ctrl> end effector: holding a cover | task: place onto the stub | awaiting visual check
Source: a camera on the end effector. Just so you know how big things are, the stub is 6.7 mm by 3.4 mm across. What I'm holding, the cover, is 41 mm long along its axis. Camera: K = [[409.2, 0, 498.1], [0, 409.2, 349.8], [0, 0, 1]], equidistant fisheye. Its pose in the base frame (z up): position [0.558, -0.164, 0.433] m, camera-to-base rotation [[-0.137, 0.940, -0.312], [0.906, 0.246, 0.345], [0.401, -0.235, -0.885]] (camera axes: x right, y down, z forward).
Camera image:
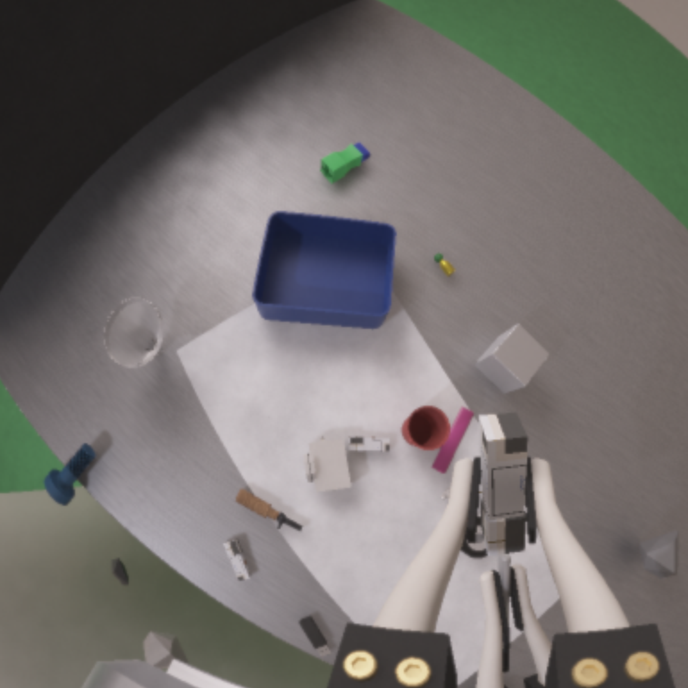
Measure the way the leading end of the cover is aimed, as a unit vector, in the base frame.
[0.77, 0.35, -0.53]
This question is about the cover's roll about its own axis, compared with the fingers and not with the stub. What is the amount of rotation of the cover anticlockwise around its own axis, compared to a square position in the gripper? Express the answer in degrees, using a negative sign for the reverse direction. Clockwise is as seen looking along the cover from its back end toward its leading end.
11.5
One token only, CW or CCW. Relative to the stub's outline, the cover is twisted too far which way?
CW
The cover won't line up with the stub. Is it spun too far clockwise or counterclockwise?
It's spun 15.4° too far clockwise.
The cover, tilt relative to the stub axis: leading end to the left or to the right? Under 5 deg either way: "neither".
neither
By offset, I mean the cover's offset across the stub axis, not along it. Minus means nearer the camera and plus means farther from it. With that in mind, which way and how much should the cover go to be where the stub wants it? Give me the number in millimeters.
+11 mm
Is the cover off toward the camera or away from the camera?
toward the camera
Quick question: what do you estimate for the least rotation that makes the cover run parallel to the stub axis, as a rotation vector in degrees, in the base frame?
[0, 0, 0]
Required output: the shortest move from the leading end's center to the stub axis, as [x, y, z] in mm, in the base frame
[-7.0, 3.3, -7.9]
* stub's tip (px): (503, 553)
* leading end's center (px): (502, 537)
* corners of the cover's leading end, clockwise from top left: (480, 523), (514, 519), (525, 551), (488, 557)
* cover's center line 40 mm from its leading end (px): (502, 428)
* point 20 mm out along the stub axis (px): (504, 514)
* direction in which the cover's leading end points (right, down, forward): [0.00, 0.94, 0.35]
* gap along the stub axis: 20 mm
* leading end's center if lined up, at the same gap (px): (504, 513)
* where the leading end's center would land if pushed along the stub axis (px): (501, 576)
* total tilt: 0.0 deg
